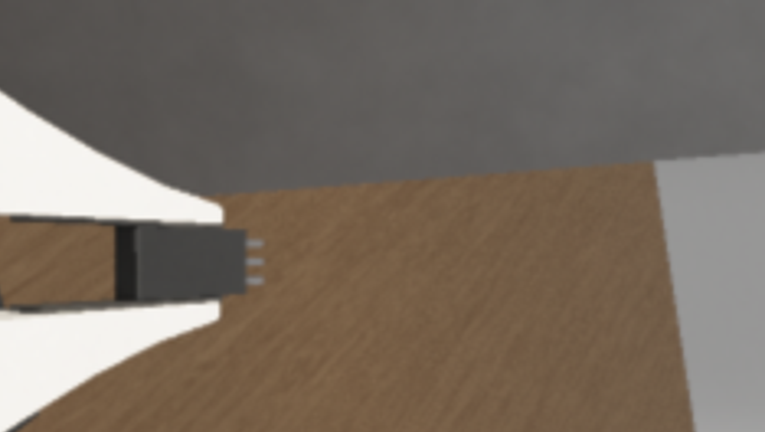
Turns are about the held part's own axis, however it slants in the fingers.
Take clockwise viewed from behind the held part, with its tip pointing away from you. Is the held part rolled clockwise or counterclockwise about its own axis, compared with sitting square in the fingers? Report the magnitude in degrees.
2 degrees counterclockwise
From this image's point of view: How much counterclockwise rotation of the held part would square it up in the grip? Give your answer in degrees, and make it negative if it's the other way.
-2
